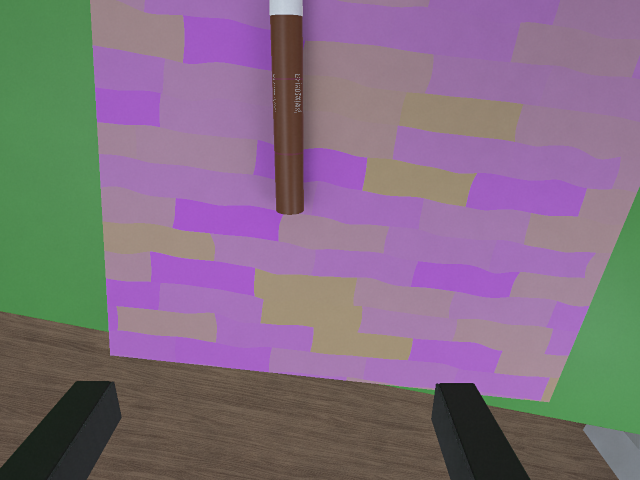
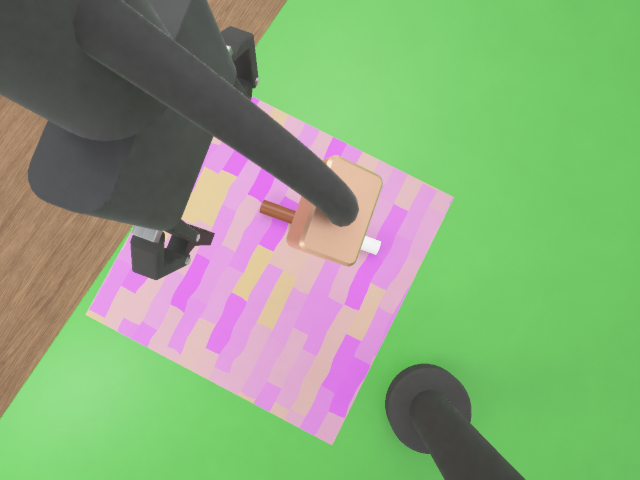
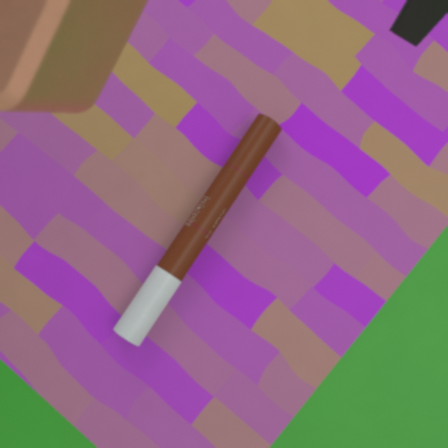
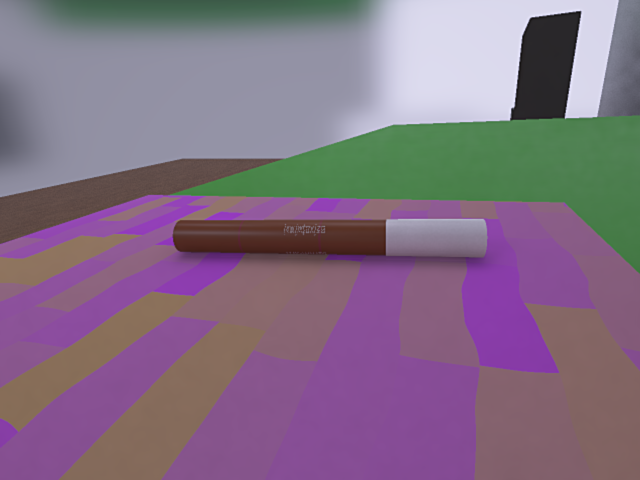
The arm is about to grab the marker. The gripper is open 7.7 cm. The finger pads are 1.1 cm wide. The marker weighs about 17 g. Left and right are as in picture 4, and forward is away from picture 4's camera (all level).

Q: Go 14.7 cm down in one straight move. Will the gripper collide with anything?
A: No.
